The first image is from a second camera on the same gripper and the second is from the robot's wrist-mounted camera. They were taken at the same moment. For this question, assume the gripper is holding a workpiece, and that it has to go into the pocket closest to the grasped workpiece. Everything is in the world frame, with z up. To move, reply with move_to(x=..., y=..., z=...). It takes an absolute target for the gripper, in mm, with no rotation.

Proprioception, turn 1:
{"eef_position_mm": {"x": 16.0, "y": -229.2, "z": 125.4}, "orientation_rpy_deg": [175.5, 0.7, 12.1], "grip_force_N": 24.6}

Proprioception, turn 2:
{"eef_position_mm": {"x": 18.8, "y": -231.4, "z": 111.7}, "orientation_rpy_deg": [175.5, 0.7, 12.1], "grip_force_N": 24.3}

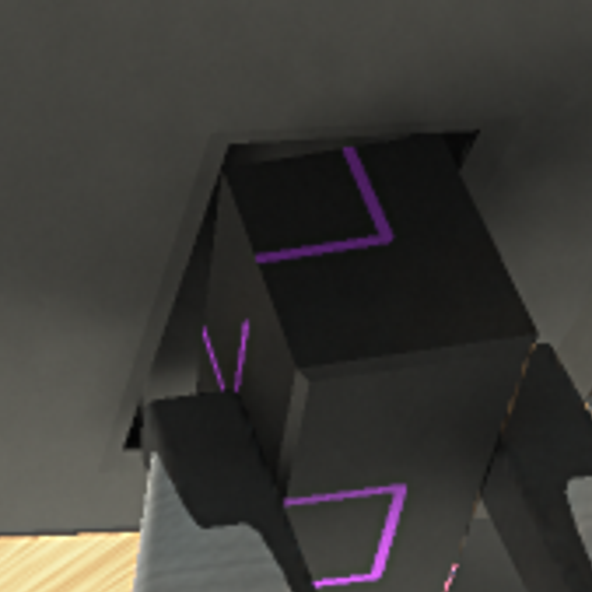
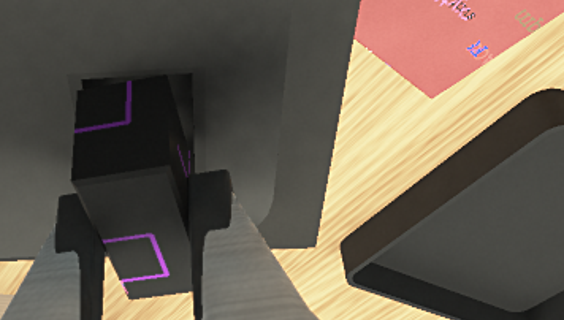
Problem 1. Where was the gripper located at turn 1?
{"x": 16.0, "y": -229.2, "z": 125.4}
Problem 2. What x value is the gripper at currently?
18.8 mm
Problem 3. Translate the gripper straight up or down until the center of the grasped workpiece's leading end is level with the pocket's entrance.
move_to(x=18.8, y=-231.4, z=111.6)
